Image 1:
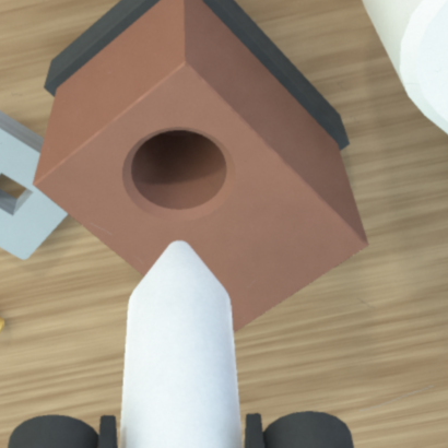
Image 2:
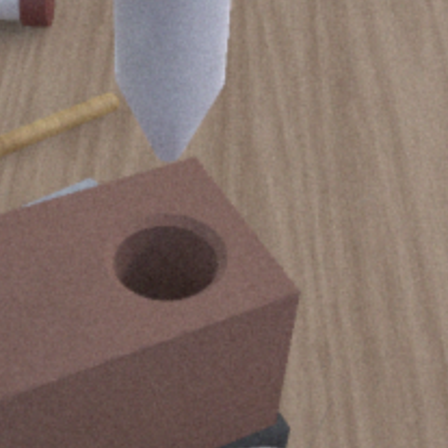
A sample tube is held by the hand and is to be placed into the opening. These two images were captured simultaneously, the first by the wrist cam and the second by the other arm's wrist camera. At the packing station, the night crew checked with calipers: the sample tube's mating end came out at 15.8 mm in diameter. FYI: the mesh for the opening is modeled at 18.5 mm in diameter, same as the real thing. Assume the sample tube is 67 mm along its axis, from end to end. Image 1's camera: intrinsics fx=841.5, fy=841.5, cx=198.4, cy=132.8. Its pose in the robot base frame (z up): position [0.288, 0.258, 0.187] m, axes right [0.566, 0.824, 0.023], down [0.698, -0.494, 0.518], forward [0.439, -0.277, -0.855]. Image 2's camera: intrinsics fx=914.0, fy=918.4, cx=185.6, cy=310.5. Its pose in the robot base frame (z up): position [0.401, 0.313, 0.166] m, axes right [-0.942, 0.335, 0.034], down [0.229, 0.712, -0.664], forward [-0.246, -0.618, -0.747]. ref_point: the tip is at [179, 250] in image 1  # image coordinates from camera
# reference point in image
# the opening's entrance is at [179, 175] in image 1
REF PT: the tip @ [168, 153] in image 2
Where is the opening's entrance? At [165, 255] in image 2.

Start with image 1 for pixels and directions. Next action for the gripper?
It's lined up and straight, so guide it straight in.
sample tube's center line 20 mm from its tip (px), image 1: [179, 336]
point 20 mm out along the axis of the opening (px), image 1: [179, 241]
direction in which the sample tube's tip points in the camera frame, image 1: [-0.03, -0.52, 0.85]
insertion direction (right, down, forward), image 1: [-0.02, -0.52, 0.85]
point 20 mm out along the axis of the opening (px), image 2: [168, 165]
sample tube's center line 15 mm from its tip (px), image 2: [170, 70]
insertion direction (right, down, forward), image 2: [-0.03, 0.66, 0.75]
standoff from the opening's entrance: 22.3 mm
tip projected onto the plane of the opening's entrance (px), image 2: [165, 255]
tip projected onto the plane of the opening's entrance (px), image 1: [178, 175]
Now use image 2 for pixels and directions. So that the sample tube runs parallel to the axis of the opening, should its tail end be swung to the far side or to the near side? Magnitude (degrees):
0°
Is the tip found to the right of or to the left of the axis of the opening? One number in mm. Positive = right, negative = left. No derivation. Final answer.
0.0
